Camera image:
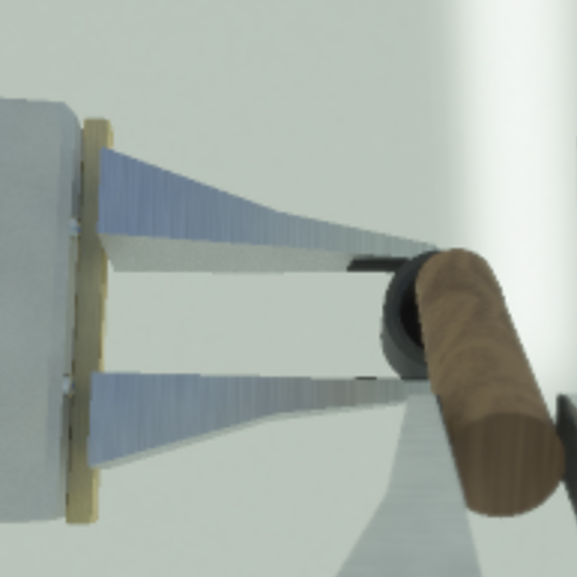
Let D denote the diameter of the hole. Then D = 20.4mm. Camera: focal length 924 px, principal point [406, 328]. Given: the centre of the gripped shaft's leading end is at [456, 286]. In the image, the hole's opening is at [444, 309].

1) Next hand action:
Tilt the gripped shaft's rear end 32 degrees toward the top of the picture, pivoting on its tip. Move the gripped shaft 2 mm to the left and 4 mm toward the bottom of the picture. Then slide it straight in.
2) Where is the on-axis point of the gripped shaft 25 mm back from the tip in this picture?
[468, 331]
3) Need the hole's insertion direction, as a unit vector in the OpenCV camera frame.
[-0.05, 0.16, 0.99]
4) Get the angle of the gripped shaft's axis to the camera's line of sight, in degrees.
21
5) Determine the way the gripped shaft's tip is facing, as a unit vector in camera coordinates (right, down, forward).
[-0.04, -0.39, 0.92]
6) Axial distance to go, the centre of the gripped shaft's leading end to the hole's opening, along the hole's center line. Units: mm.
Unclear from nearly end-on: about 0 to 9 mm. A side view would help.
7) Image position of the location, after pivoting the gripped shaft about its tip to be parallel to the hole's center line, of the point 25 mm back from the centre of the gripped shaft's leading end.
[468, 259]
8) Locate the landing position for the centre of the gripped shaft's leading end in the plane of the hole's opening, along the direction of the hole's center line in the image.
[454, 291]
